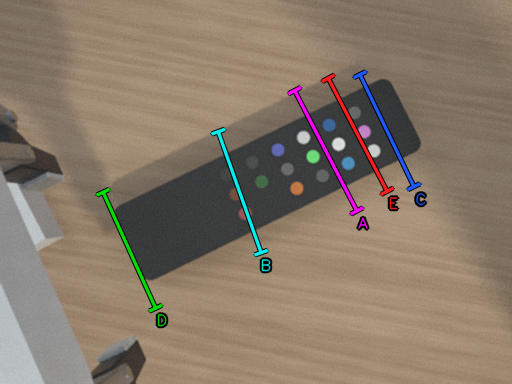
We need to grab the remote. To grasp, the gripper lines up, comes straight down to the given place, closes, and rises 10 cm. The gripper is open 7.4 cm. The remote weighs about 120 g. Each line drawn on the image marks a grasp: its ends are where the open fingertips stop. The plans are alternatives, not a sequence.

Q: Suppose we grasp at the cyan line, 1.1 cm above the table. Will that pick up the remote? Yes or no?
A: Yes

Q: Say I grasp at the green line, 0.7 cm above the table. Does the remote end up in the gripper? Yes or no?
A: No

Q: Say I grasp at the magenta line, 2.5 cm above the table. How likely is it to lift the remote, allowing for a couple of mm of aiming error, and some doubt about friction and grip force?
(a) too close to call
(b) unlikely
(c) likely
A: b
